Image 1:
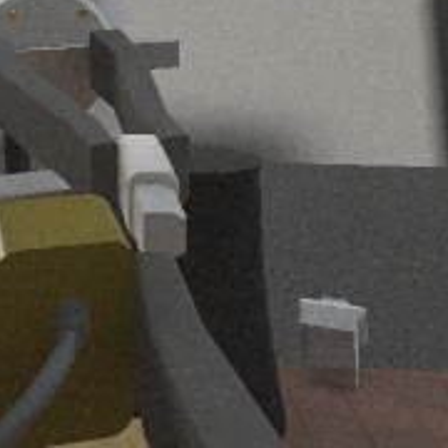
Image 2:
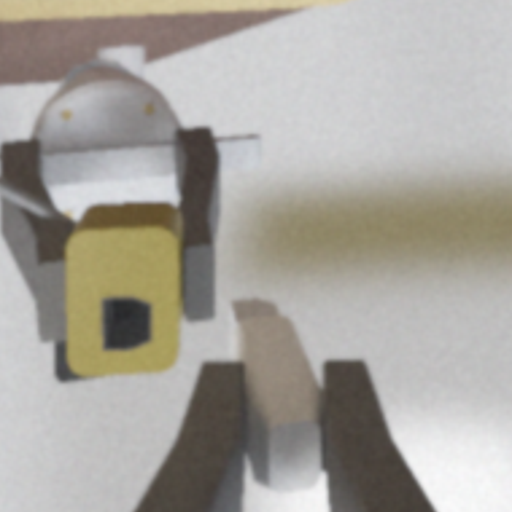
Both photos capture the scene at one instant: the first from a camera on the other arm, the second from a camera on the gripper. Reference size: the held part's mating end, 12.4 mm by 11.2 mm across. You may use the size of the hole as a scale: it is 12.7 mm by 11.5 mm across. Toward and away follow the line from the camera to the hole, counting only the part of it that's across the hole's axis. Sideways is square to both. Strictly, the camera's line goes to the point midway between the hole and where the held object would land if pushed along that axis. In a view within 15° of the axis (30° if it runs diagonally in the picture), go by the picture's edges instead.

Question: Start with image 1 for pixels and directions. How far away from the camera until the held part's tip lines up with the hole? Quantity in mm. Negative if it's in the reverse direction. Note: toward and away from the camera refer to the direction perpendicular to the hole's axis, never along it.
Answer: -20.2
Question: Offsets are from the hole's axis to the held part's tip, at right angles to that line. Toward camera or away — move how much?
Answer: 20.2 mm toward the camera.
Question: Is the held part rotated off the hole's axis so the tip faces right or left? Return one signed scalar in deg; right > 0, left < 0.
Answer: -6
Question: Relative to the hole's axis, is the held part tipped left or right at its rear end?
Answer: right
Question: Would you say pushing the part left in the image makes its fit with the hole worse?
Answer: No
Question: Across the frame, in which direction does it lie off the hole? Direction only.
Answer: right
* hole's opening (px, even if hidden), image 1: (53, 258)
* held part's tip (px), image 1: (164, 236)
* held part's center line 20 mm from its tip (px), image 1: (150, 197)
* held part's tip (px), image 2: (253, 323)
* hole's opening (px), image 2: (127, 323)
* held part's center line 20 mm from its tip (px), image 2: (267, 370)
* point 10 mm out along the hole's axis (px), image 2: (122, 344)
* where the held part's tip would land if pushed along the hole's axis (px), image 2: (250, 288)
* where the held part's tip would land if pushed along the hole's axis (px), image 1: (190, 278)
